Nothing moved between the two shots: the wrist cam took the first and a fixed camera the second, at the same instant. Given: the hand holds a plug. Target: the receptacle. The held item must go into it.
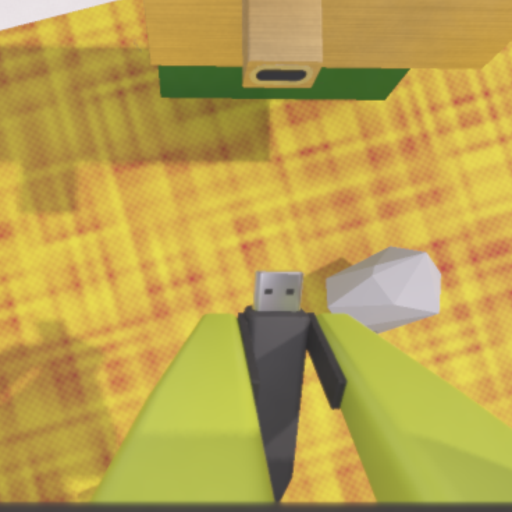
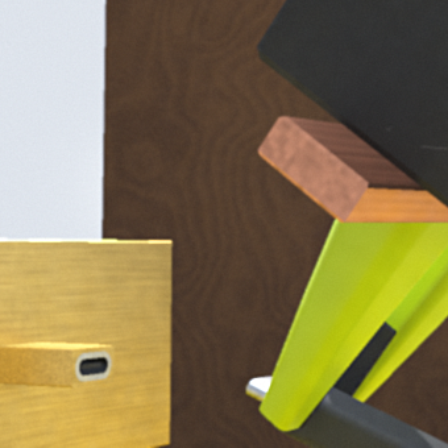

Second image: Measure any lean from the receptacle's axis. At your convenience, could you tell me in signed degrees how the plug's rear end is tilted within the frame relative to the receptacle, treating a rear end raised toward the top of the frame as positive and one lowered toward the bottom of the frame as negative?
-21°
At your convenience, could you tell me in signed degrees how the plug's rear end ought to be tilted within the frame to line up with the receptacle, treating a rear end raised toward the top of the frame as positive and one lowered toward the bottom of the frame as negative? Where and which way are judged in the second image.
+21°
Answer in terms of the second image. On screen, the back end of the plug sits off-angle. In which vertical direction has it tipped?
Down
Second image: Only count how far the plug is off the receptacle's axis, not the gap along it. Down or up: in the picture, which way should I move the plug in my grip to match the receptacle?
up
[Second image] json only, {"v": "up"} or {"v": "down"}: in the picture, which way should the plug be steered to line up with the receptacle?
{"v": "up"}
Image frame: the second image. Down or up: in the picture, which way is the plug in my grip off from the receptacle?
down
